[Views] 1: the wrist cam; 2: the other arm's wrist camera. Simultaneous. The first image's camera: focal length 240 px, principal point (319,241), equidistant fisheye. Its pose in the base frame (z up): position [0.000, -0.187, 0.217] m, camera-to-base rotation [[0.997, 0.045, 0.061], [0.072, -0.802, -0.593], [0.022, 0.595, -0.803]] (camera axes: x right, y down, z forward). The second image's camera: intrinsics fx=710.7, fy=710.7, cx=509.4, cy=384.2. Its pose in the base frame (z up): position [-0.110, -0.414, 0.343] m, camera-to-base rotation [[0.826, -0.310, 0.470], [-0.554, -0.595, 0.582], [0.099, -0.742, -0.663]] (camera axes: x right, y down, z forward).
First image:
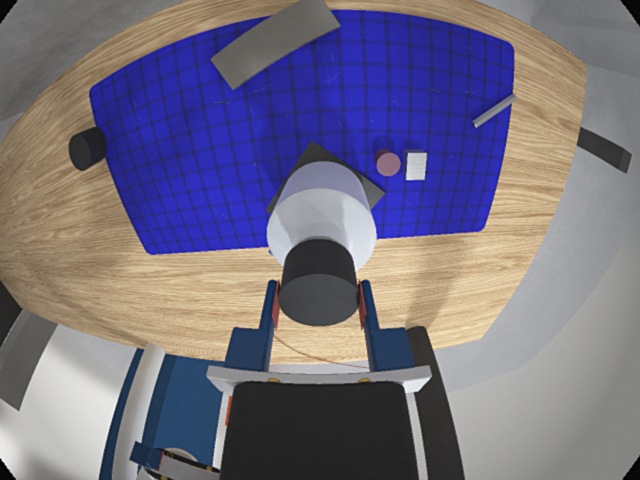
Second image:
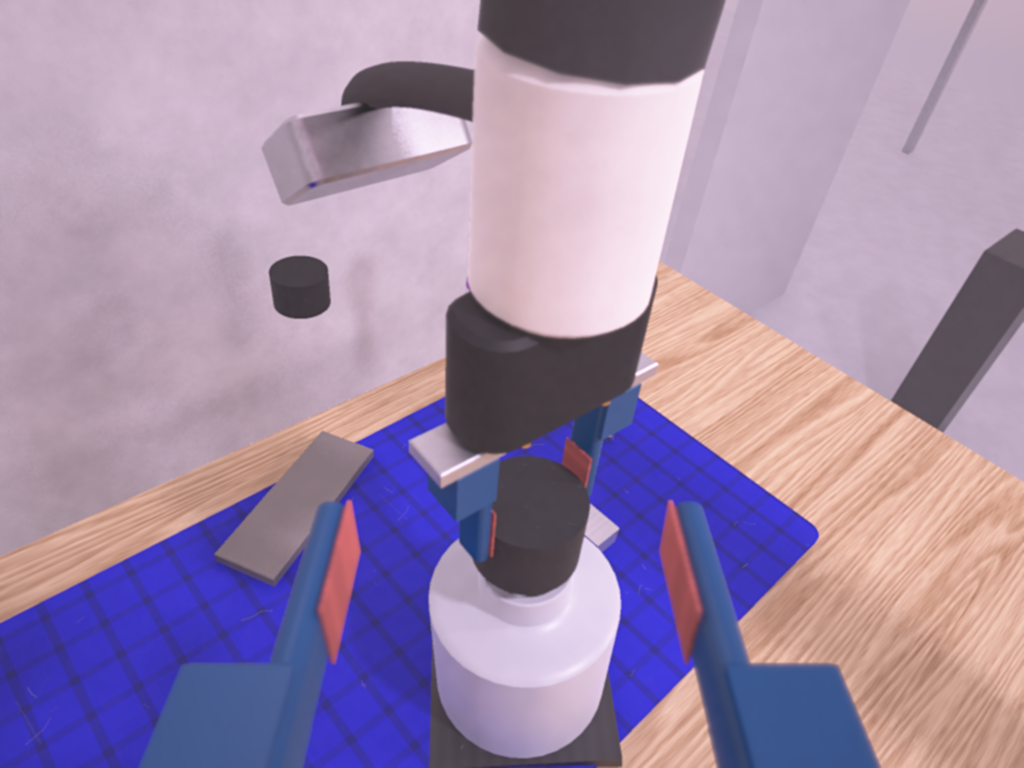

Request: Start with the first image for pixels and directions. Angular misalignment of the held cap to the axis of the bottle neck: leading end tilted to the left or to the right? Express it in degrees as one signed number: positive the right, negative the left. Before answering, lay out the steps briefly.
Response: Leading end at (319,267)
20 mm back along its center line: (319,290)
If it were straight, that would be at (317,289)
The difference has a component of 1.6 px to the right
At about 1.76 px/mm, that's 1.6 / 1.76 = 0.9 mm
Its rear end leans asin(0.9 / 20) = 3° that way, so its leading end points to the left
Final answer: -3

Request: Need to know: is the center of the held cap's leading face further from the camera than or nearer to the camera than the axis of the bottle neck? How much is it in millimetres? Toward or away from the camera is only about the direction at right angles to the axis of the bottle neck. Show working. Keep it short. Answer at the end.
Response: The first image: leading end at (319,267), bottle neck at (319,259)
The second image: leading end at (525,547), bottle neck at (526,562)
Let g be the gap along the axis, d the offset away from the first image's camera, and s the offset to the right in the first image
s ≈ -0.2 mm
In the first image it looks 4.6 mm out along the axis: 0.62 g + 0.78 d = 4.6
In the second image it looks 5.9 mm out along the axis: 0.56 g - 0.64 d + 0.52 s = 5.9
Solving: g = 9.1 mm, d = -1.4 mm
Final answer: nearer, 1.4 mm
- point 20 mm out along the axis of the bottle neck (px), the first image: (318,280)
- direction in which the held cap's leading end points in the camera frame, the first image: [0.00, -0.58, 0.82]
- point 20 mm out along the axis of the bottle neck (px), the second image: (528,532)
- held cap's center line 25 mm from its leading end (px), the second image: (530,507)
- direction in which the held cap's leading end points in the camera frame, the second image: [-0.07, 0.75, 0.66]
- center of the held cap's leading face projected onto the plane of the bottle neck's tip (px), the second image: (524,560)
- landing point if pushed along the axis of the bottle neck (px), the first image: (319,258)
